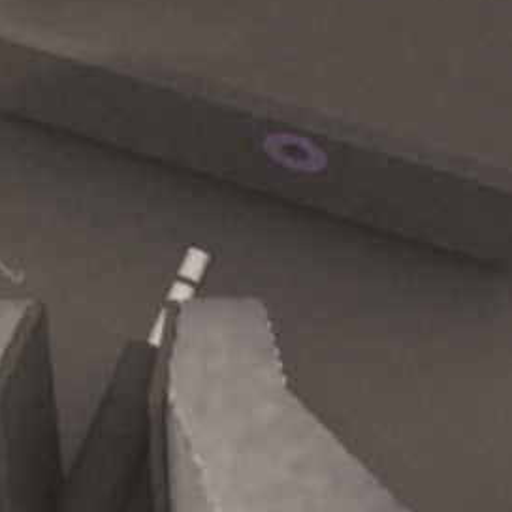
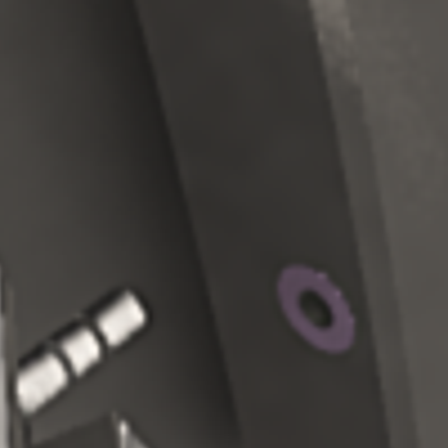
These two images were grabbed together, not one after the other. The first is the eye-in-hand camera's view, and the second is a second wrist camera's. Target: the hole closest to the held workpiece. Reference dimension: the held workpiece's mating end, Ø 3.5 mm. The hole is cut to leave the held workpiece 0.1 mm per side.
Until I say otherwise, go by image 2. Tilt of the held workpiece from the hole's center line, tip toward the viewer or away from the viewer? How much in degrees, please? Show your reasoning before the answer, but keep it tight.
Tip at (129, 305)
10 mm back along its center line: (34, 378)
If it were straight, that would be at (28, 378)
The difference has a component of 4.1 px toward the viewer
At about 5.98 px/mm, that's 4.1 / 5.98 = 0.7 mm
Its tail end leans asin(0.7 / 10) = 4° that way, so its tip points away from the viewer
Answer: Away, 4°
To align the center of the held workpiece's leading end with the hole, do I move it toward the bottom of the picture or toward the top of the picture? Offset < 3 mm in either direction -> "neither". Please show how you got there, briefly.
Tip at (129, 305), hole at (315, 309)
Gap along the axis ≈ 13.6 mm
Pushed straight in, it lands at (253, 216)
Its miss has a component of 111.8 px toward the top of the picture
Scale that way ≈ 12.93 px/mm
Offset = 111.8 / 12.93 = 8.6 mm
Answer: Down
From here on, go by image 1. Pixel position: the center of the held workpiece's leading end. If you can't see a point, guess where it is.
(199, 252)
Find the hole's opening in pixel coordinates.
(295, 152)
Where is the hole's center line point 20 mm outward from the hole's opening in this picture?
(237, 305)
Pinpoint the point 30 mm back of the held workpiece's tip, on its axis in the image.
(101, 482)
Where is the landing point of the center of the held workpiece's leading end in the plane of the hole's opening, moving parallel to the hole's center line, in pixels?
(237, 154)
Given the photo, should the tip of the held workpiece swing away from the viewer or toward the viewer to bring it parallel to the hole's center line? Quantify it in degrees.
Toward, 4°
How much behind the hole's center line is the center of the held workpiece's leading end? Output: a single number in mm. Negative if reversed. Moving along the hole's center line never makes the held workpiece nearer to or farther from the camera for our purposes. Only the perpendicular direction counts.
6.0
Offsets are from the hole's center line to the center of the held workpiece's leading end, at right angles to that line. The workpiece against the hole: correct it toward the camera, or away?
toward the camera
